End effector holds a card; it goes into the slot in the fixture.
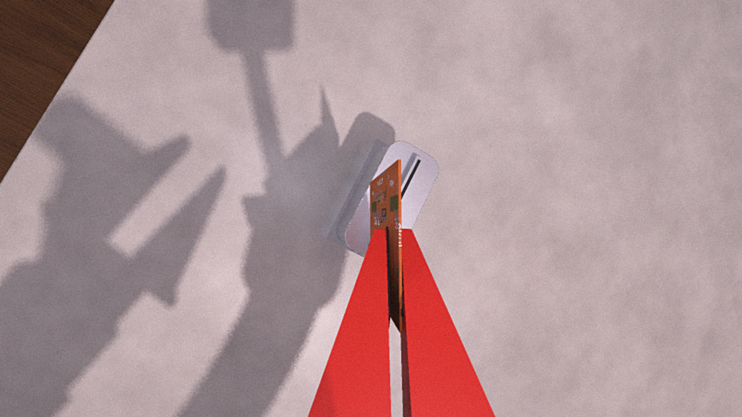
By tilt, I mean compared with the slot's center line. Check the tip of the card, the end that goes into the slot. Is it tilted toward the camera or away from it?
Away from it

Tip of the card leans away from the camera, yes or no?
Yes

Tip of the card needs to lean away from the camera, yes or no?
No

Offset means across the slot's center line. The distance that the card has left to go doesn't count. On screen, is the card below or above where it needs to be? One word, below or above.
below

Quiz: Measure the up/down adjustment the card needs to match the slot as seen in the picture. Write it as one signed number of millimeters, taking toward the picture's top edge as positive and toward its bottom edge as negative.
+19 mm

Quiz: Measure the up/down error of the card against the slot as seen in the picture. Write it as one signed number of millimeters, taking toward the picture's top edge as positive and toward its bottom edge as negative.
-19 mm

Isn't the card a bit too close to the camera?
Yes

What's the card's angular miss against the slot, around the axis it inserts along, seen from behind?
28 degrees counterclockwise
